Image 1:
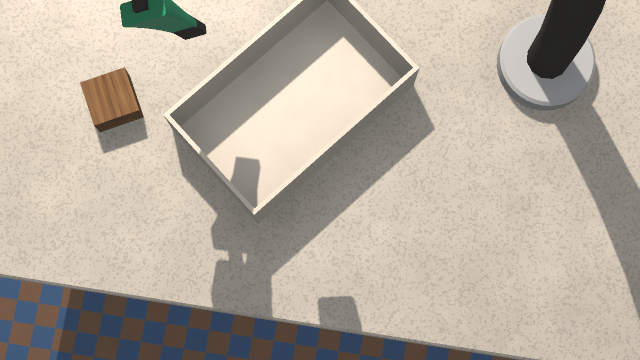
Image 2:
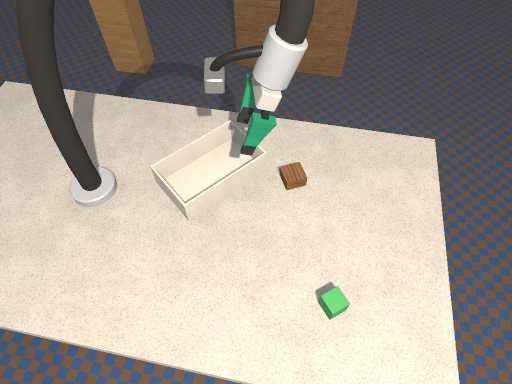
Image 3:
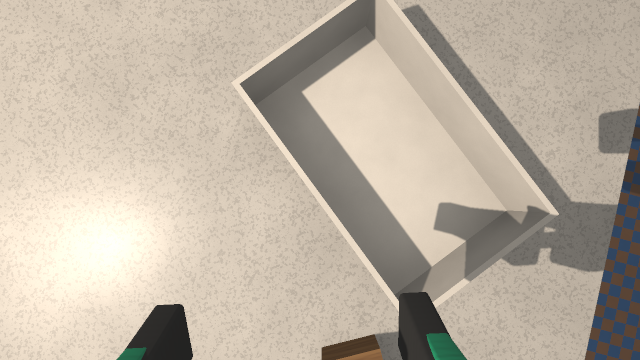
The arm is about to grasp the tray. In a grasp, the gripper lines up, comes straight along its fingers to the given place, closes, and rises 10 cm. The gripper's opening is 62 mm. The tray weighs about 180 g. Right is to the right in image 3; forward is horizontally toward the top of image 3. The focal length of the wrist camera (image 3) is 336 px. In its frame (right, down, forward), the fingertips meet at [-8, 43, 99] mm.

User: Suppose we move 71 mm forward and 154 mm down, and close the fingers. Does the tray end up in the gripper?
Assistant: Yes
